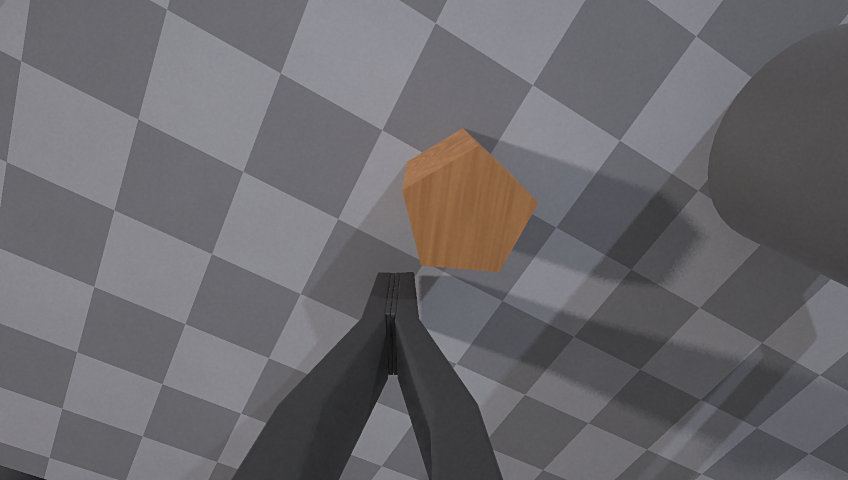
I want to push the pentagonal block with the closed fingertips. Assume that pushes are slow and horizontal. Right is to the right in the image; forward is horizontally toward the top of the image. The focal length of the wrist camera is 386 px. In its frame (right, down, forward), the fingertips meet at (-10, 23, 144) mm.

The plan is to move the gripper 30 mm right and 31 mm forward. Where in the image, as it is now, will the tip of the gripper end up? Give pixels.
(481, 223)

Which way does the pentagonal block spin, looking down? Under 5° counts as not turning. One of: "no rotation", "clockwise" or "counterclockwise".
counterclockwise

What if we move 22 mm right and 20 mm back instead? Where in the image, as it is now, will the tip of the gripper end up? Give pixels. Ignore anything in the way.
(454, 343)

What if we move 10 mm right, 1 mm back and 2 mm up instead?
(423, 305)

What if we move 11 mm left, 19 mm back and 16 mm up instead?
(363, 369)

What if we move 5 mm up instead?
(396, 307)
